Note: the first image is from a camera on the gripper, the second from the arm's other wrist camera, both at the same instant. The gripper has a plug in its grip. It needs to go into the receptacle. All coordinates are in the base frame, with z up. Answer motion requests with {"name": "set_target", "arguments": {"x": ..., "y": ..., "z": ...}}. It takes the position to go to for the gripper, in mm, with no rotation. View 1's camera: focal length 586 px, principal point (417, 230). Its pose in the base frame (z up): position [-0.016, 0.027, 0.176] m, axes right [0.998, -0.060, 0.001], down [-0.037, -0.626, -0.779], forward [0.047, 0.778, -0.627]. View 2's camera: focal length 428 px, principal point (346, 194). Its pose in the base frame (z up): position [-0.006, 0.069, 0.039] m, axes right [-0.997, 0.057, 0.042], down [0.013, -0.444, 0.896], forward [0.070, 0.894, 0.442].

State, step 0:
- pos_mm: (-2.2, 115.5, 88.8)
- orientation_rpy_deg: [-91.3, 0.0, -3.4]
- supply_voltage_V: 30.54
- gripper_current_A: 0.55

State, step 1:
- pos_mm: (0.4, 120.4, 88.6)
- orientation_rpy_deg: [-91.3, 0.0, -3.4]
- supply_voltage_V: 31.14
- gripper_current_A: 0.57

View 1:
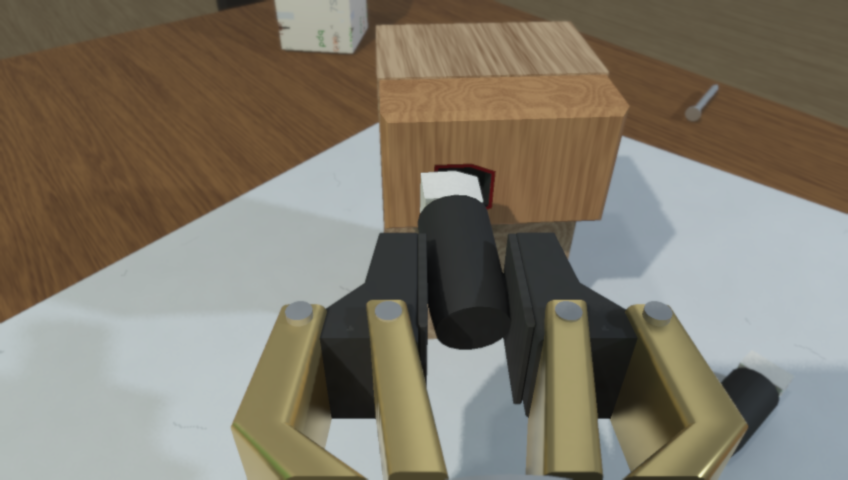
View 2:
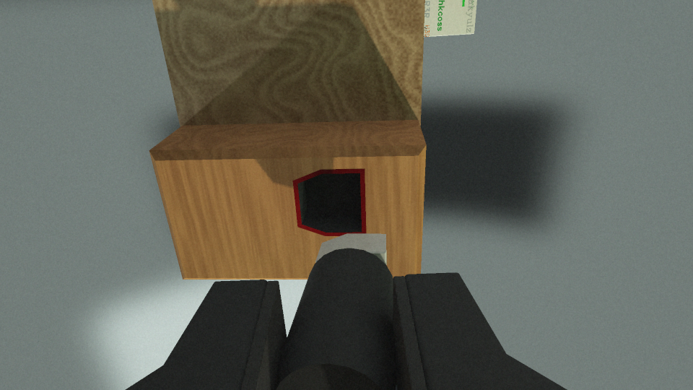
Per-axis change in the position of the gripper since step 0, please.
(2.6, 4.9, -0.2)
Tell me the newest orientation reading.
[-91.3, 0.0, -3.4]
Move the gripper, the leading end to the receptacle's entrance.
{"name": "set_target", "arguments": {"x": 6.3, "y": 132.8, "z": 80.4}}
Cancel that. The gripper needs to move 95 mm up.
{"name": "set_target", "arguments": {"x": 0.4, "y": 120.4, "z": 183.6}}
